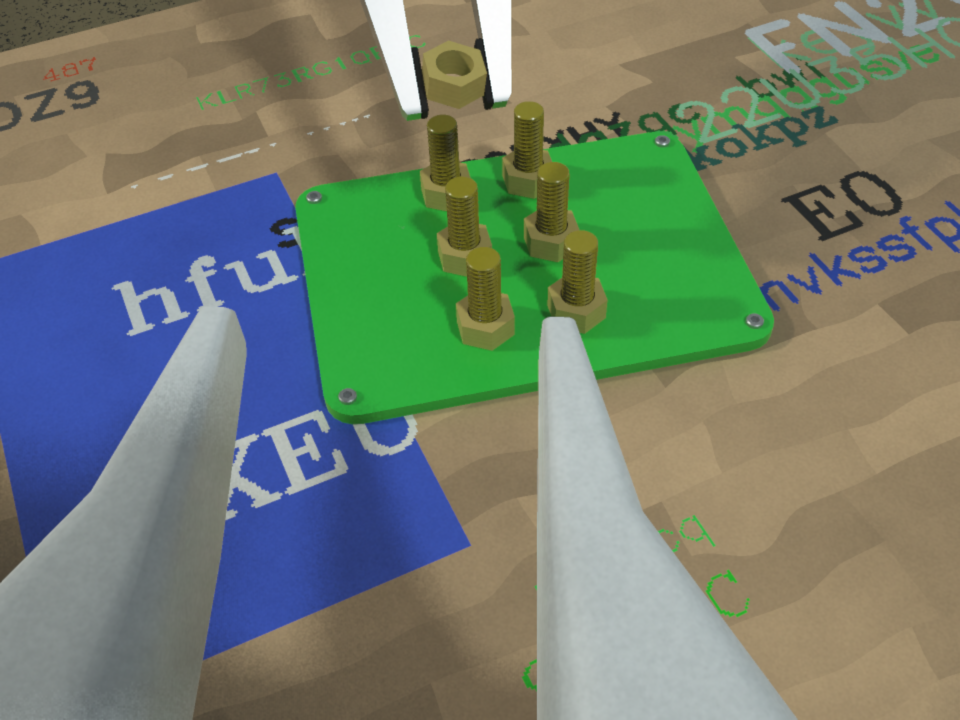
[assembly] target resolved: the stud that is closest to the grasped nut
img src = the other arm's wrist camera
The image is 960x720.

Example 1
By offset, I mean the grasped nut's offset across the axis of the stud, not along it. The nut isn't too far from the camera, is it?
Yes, it is.
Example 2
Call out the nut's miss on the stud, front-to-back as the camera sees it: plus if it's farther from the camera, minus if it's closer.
+4.0 mm
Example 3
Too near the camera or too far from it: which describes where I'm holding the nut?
Too far from it.
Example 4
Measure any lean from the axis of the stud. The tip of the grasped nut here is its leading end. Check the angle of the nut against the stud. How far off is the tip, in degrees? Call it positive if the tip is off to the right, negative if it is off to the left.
-6.9°
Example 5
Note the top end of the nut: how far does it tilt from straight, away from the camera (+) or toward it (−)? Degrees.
-6.7°
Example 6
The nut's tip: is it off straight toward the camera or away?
Away, by 6.7°.
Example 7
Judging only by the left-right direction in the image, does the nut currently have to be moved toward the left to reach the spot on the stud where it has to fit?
No
